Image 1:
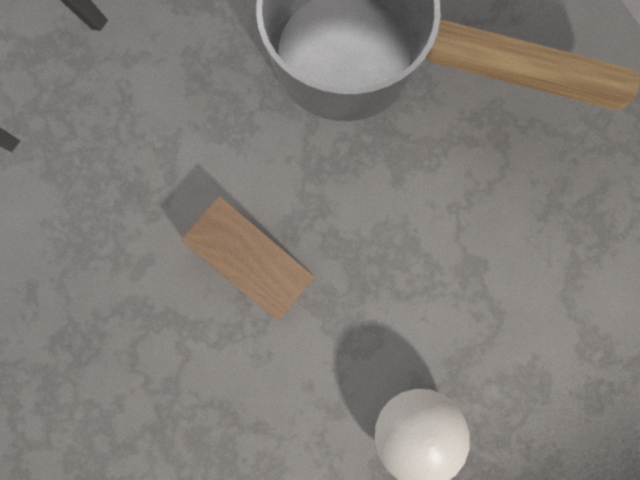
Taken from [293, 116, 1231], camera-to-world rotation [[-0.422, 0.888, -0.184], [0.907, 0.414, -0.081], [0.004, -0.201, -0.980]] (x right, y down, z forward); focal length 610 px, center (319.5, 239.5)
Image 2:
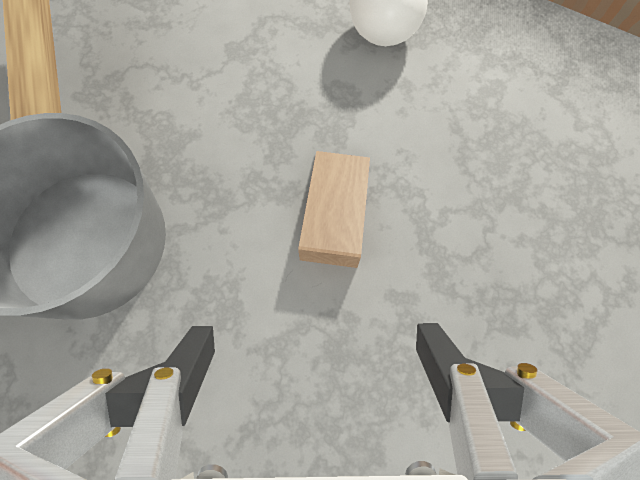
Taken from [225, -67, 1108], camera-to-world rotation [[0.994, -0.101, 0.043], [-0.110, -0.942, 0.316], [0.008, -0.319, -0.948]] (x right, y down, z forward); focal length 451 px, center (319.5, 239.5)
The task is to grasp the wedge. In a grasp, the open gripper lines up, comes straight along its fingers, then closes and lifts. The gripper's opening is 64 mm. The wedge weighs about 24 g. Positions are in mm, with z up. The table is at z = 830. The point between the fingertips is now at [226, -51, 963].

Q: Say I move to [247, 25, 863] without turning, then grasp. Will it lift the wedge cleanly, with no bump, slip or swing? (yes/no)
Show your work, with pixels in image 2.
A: Open fingertips: [281, 222] and [392, 221]
Their height above the table: 33 mm
Way in: clear.
Between the pads: nothing. They close 12 mm to the side of it.
Answer: no

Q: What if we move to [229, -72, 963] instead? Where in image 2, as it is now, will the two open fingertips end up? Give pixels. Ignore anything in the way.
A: [224, 409] and [436, 406]

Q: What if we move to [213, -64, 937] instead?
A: [193, 390] and [371, 388]
